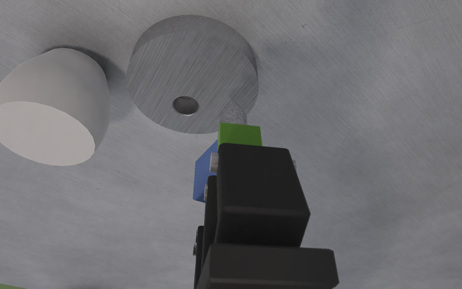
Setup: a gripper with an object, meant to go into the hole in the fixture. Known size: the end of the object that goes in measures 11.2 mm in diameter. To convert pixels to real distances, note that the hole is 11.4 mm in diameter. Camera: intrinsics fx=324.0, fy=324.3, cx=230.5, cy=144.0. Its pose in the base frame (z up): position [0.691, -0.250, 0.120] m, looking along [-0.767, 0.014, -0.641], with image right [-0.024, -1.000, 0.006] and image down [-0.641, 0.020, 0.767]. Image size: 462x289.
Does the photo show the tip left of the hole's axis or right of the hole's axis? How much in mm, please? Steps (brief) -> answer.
Tip at x=232, y=105, hole at x=185, y=106
Gap along the axis ≈ 12.7 mm
Pushed straight in, it lands at x=232, y=84
Its miss has a component of 45.2 px right
Scale that way ≈ 2.28 px/mm
Offset = 45.2 / 2.28 = 19.8 mm
=> right, 19.8 mm

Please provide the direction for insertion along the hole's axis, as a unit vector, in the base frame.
[0.00, 0.00, -1.00]

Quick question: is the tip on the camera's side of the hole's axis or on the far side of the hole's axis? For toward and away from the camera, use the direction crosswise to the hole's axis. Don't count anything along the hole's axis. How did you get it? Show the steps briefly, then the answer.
Tip at x=232, y=105, hole at x=185, y=106
Gap along the axis ≈ 12.7 mm
Pushed straight in, it lands at x=232, y=84
Its miss has a component of 24.9 px towards the camera
Scale that way ≈ 1.72 px/mm
Offset = 24.9 / 1.72 = 14.5 mm
=> camera's side

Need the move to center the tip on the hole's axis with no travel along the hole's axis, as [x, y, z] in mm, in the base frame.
[-12.0, 21.4, 0.0]

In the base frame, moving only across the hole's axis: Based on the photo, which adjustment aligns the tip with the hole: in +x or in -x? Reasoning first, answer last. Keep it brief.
Move right ≈ -19.8 mm, along [-0.12, -0.99, 0.00]
Move away from the camera ≈ 14.5 mm, along [-0.99, 0.12, 0.00]
x: -19.8 × -0.12 + 14.5 × -0.99 = -12.0 mm
=> -x

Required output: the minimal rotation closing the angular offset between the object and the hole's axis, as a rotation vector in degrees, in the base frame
[0, 5, 0]

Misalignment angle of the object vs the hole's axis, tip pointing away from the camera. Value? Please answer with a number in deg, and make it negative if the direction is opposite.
-5
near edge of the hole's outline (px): x=185, y=97
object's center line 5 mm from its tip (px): x=232, y=114
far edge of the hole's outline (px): x=185, y=115
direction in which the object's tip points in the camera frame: [0.00, -0.82, 0.58]
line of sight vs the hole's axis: 44 deg
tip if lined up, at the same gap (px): x=183, y=126
